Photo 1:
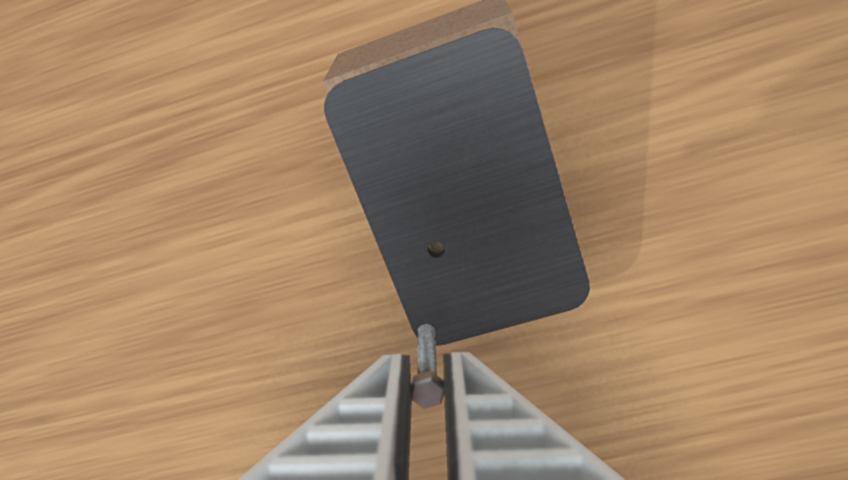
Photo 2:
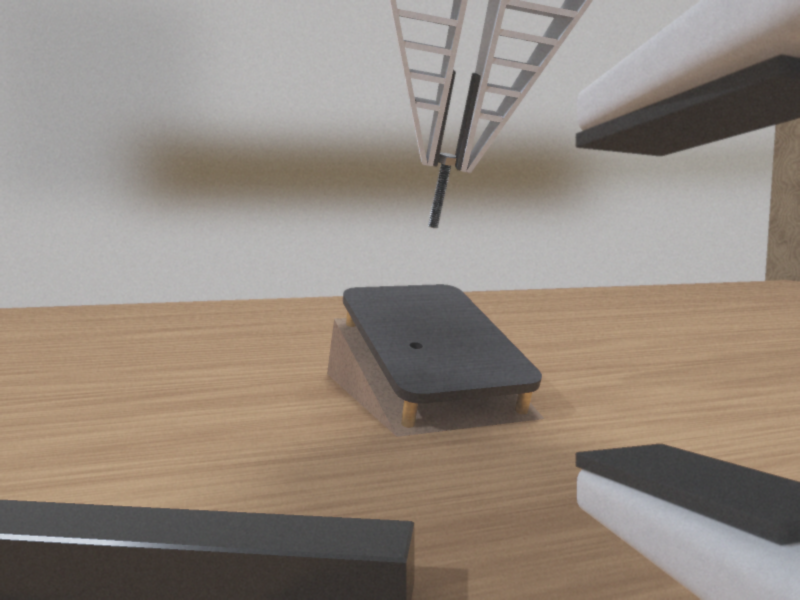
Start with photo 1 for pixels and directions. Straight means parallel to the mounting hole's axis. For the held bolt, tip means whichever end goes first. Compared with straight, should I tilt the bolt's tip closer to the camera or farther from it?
Closer to the camera.
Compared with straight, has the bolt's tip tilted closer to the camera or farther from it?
Farther from the camera.
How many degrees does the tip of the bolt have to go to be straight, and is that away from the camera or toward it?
3°, toward the camera
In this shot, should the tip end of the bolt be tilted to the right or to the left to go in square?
It should be tilted to the right.
